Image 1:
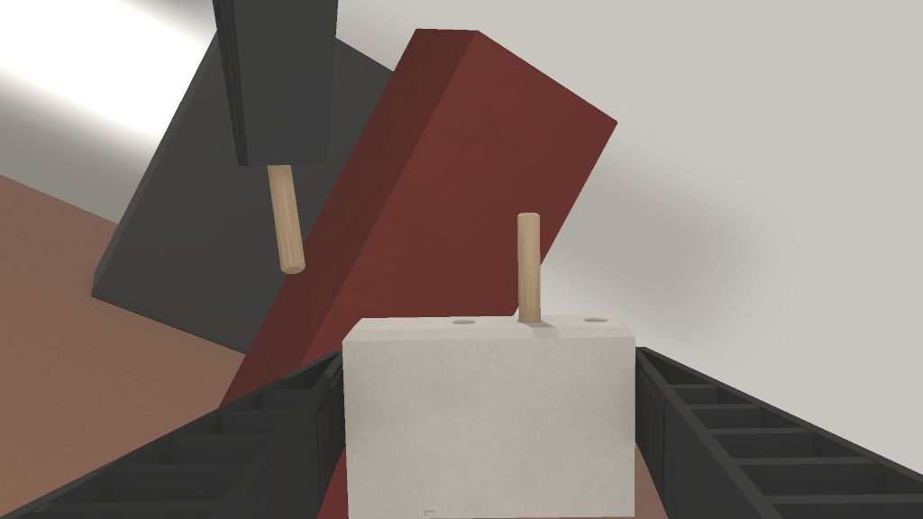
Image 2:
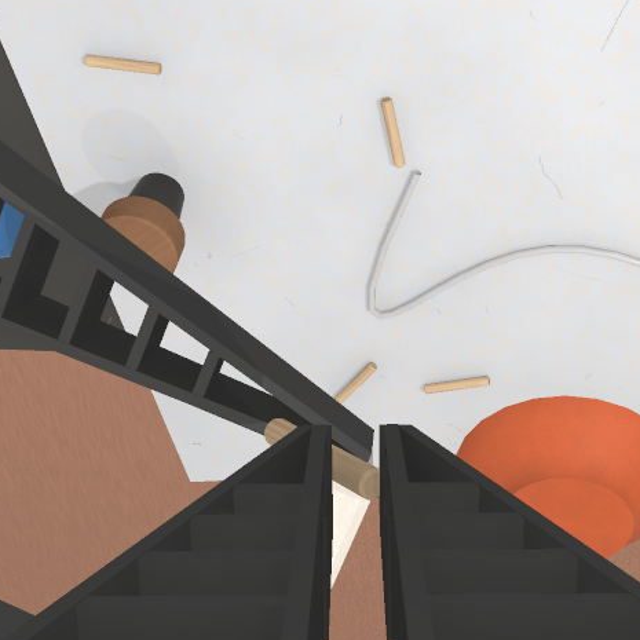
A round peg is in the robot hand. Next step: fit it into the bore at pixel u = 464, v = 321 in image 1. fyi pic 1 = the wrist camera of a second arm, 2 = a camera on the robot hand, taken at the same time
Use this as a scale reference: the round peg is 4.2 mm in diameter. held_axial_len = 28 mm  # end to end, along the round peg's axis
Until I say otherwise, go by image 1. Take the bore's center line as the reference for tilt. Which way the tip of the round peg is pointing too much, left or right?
It points too much to the right.
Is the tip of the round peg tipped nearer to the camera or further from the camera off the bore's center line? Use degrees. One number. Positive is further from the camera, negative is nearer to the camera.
-29.5
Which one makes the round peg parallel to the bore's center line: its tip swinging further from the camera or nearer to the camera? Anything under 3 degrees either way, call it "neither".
Further
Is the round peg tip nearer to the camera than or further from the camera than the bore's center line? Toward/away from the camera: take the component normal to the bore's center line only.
Nearer
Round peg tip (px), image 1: [293, 270]
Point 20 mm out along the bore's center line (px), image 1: [462, 217]
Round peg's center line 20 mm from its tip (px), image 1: [279, 171]
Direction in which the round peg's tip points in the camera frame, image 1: [0.21, 0.91, -0.37]
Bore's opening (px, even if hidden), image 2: [283, 599]
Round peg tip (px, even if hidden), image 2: [275, 431]
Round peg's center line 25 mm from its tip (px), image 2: [364, 479]
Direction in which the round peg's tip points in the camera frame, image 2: [-0.48, -0.18, 0.86]
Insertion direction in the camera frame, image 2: [0.03, -0.22, 0.98]
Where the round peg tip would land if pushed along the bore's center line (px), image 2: [280, 408]
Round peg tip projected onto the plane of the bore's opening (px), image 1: [296, 337]
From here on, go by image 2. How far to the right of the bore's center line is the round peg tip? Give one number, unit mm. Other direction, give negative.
-5.0
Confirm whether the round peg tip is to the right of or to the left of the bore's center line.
Left
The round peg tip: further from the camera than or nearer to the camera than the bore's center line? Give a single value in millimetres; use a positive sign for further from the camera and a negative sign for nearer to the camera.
-31.4
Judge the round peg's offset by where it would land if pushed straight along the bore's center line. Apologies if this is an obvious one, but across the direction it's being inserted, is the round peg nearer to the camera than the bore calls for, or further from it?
nearer
